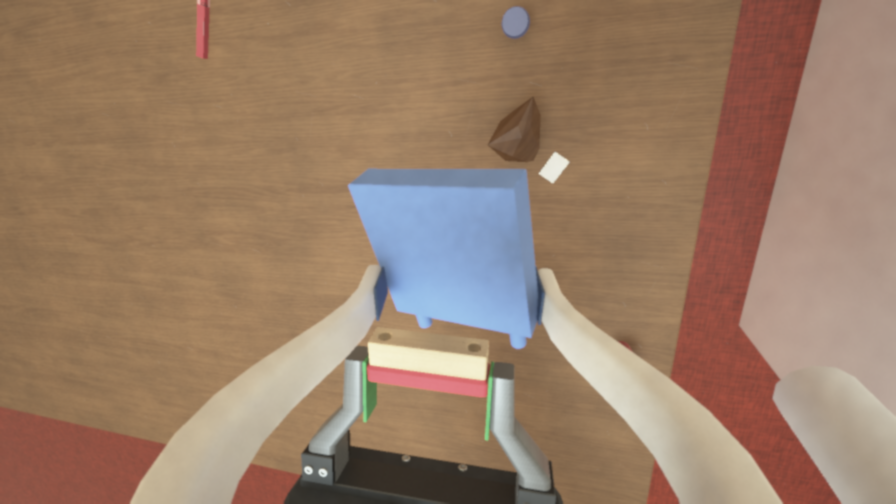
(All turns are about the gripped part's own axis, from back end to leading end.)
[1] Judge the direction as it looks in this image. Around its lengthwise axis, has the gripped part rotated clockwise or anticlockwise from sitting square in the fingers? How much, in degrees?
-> clockwise, 22.8 degrees
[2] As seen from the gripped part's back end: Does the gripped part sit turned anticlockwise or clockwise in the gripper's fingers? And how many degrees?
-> clockwise, 22.8 degrees
